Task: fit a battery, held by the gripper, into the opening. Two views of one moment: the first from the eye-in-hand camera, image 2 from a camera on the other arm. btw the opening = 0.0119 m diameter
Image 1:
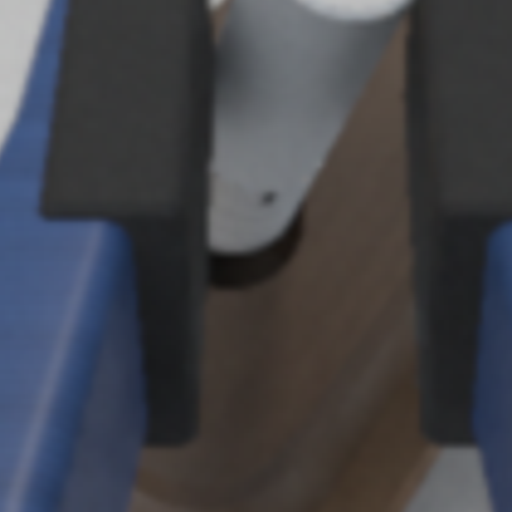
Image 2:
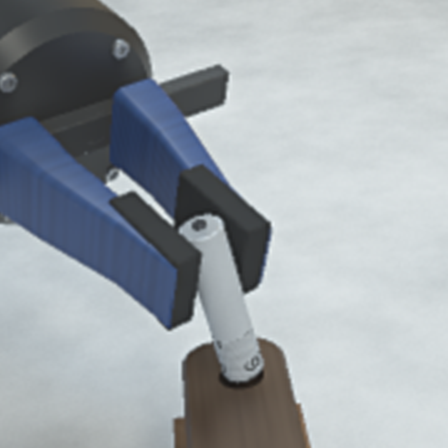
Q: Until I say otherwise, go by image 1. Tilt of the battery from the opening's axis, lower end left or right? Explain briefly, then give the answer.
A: Lower end at [231, 186]
30 mm back along its center line: [304, 31]
If it were straight, that would be at [216, 25]
The difference has a component of 87.4 px right
At about 15.0 px/mm, that's 87.4 / 15.0 = 5.8 mm
Its top leans asin(5.8 / 30) = 11° that way, so its lower end points left
So: left
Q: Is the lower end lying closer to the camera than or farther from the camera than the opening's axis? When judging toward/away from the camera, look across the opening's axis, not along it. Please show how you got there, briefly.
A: Image 1: lower end at [231, 186], opening at [231, 216]
Image 2: lower end at [243, 368], opening at [241, 376]
Let g be the gap along the axis, d the offset away from image 1's camera, and s the offset to the right in image 1
s ≈ 0.2 mm
In image 1 it looks 2.3 mm out along the axis: 0.33 g + 0.94 d = 2.3
In image 2 it looks 1.9 mm out along the axis: 0.84 g - 0.39 d - 0.38 s = 1.9
Solving: g = 3.0 mm, d = 1.4 mm
So: farther
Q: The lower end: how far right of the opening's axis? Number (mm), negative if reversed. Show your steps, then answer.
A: Lower end at [231, 186], opening at [231, 216]
Gap along the axis ≈ 3.0 mm
Pushed straight in, it lands at [232, 200]
Its miss has a component of 2.3 px right
Scale that way ≈ 12.43 px/mm
Offset = 2.3 / 12.43 = 0.2 mm
So: 0.2
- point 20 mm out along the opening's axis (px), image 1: [222, 120]
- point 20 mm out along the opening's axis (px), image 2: [234, 309]
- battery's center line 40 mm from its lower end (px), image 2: [204, 241]
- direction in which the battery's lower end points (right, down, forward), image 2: [0.23, 0.78, 0.58]
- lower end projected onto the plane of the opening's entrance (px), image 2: [244, 378]
